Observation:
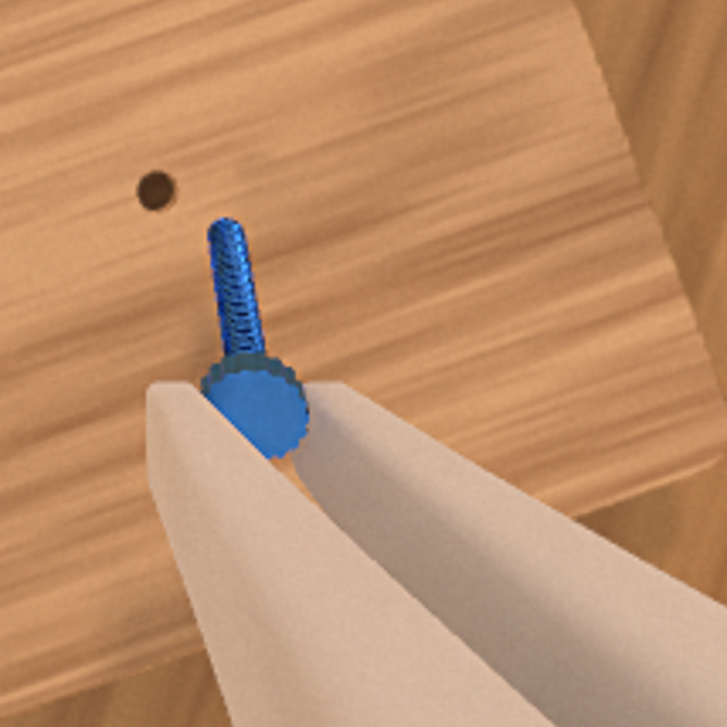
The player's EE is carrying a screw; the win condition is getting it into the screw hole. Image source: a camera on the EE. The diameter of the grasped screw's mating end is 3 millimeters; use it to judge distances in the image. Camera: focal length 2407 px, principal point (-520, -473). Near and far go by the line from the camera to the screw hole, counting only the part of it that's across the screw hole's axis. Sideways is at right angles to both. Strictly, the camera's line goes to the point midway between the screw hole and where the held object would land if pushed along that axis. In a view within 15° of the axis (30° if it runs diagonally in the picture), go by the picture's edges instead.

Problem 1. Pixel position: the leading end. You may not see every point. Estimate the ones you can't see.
(226, 233)
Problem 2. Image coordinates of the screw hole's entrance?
(158, 192)
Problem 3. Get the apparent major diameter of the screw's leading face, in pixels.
38
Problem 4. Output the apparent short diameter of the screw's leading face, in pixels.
33
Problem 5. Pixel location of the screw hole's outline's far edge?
(177, 202)
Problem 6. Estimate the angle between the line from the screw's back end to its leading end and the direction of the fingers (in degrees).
19
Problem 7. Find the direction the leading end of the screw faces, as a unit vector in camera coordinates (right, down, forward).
[0.21, -0.24, 0.95]
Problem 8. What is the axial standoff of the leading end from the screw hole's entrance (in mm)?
12
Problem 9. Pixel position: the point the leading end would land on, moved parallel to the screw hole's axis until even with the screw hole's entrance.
(179, 209)
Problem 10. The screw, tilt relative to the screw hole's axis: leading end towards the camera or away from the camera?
Away
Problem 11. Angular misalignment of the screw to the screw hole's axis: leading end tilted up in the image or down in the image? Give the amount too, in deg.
24° up
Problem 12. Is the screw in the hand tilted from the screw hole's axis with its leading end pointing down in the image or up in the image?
Up
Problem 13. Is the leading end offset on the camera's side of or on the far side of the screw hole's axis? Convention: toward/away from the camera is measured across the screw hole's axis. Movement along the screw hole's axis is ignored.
Far side
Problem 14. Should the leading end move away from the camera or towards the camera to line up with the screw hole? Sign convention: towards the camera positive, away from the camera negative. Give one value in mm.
2
